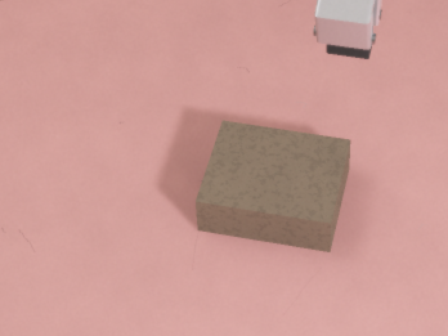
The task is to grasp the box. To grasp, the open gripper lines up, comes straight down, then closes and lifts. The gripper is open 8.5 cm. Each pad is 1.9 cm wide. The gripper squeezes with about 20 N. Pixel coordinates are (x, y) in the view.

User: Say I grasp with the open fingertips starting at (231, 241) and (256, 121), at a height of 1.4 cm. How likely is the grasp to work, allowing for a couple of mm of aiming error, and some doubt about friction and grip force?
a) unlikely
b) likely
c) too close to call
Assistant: b
